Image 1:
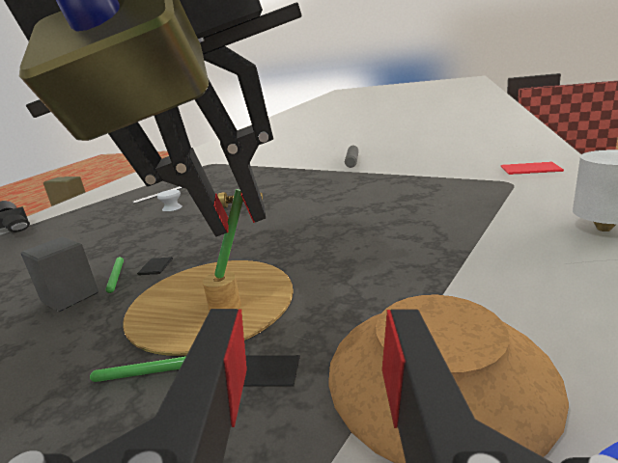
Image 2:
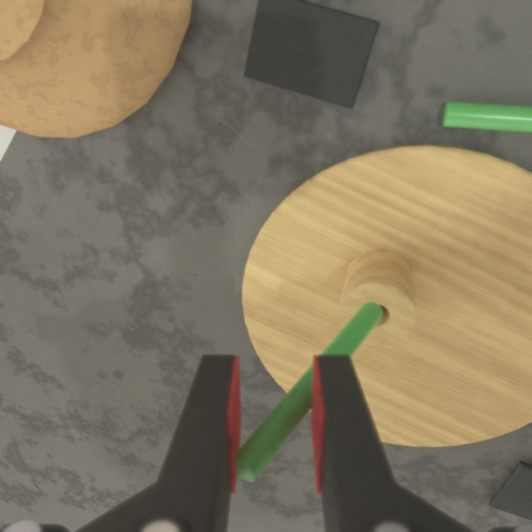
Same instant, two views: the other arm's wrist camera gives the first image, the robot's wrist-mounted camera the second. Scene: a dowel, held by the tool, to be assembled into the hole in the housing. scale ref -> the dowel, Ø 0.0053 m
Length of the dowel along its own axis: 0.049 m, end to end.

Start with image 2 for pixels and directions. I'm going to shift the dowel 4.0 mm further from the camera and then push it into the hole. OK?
No. Swing the dowel's back end 23° to the right and 8° nearer to the camera, pivoting on its tip. Then make that move, and slide it straight in.
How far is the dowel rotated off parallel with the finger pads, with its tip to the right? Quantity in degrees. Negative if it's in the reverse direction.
36
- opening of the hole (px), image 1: (219, 278)
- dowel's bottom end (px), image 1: (218, 278)
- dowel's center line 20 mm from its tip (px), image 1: (227, 243)
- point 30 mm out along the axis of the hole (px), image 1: (208, 228)
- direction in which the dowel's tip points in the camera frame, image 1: [-0.27, 0.94, 0.19]
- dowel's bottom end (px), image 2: (375, 306)
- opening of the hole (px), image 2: (376, 315)
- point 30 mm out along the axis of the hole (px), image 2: (369, 404)
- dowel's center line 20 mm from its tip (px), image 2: (331, 361)
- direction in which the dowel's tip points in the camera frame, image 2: [0.59, -0.50, 0.63]
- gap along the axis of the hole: 2.5 mm
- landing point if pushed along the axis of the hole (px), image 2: (376, 301)
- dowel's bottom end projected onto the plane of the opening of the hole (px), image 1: (219, 282)
